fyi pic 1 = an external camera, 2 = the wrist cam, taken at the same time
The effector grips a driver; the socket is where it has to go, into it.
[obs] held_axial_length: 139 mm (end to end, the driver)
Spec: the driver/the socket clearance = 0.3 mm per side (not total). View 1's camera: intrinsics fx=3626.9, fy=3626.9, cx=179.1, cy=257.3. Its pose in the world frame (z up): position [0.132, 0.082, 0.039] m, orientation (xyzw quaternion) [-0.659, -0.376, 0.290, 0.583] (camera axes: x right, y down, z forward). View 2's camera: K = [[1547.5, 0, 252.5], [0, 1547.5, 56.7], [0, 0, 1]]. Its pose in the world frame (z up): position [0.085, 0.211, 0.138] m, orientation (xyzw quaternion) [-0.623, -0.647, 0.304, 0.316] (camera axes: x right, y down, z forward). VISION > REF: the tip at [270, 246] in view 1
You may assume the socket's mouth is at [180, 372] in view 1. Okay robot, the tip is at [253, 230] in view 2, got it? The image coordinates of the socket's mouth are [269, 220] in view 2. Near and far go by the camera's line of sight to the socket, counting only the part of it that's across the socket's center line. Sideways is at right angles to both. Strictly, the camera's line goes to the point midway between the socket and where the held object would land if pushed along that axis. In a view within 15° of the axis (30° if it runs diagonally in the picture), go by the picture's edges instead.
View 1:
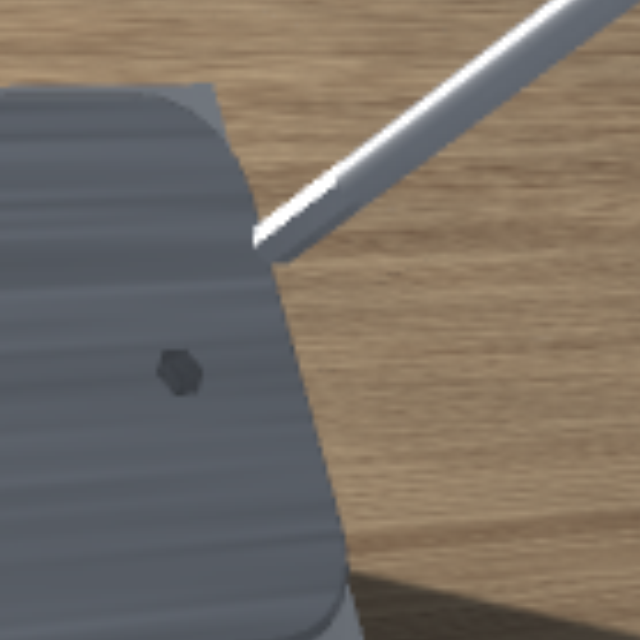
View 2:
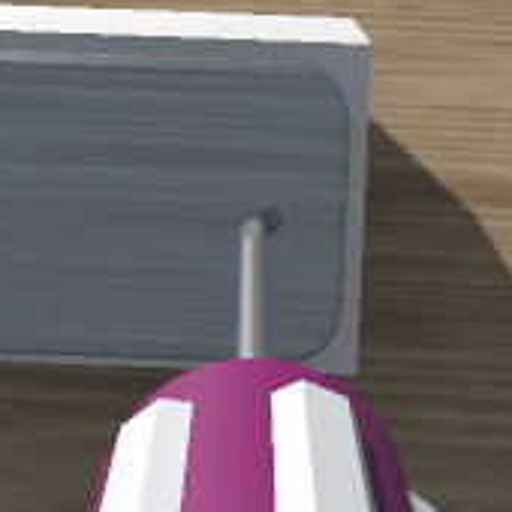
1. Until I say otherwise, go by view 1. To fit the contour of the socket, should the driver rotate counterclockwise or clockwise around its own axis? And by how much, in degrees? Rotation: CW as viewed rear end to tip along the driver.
Hard to tell from this view: somewhere between 21 degrees clockwise and 8 degrees counterclockwise. A closer look or another angle would help.
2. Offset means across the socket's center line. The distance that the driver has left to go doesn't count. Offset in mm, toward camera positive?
1 mm
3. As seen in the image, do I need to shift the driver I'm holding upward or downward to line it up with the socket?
downward
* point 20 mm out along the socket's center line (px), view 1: [341, 253]
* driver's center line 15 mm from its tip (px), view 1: [402, 146]
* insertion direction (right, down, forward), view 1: [-0.50, 0.39, 0.78]
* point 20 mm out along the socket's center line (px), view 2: [270, 256]
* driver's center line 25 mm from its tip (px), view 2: [253, 280]
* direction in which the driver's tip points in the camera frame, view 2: [0.00, -0.10, 0.99]
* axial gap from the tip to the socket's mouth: 16 mm
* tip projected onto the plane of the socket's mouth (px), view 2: [253, 203]
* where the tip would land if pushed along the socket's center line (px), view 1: [144, 342]
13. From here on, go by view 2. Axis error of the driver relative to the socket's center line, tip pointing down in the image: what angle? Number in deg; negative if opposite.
0
